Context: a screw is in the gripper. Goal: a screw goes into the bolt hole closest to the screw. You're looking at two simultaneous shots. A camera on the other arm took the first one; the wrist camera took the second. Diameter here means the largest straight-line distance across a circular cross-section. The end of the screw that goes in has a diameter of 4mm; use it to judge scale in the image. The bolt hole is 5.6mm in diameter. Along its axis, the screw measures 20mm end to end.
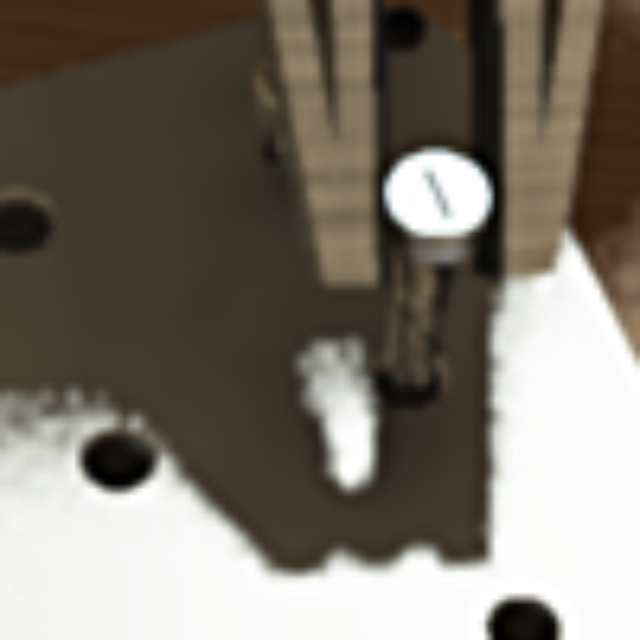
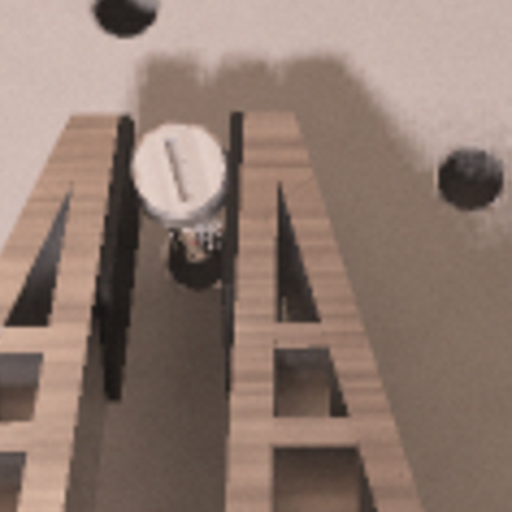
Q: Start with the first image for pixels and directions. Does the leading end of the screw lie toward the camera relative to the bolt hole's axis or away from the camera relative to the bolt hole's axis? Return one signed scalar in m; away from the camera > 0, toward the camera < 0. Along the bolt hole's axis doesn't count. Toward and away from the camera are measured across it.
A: -0.0006
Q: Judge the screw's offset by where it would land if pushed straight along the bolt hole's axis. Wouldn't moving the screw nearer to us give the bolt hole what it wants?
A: No
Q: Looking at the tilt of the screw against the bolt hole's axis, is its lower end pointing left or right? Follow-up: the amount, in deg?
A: 0 degrees
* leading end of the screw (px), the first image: (411,362)
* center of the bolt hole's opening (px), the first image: (407,377)
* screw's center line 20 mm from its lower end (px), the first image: (438,195)
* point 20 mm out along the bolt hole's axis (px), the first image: (432,218)
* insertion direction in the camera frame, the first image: [-0.01, 0.44, 0.90]
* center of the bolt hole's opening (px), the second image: (199,256)
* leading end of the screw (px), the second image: (197,238)
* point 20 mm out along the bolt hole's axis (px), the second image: (183,184)
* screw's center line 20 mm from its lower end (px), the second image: (178,169)
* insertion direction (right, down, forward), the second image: [-0.01, 0.35, 0.94]
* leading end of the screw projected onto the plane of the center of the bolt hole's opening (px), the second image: (199,248)
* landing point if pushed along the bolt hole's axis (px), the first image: (408,384)
